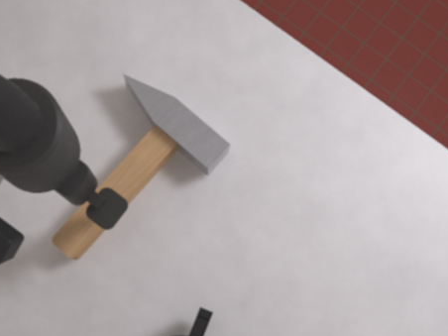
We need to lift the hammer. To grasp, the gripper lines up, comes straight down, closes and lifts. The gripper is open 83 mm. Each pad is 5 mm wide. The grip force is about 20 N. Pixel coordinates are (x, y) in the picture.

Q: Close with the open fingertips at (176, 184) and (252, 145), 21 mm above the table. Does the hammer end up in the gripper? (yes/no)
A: no
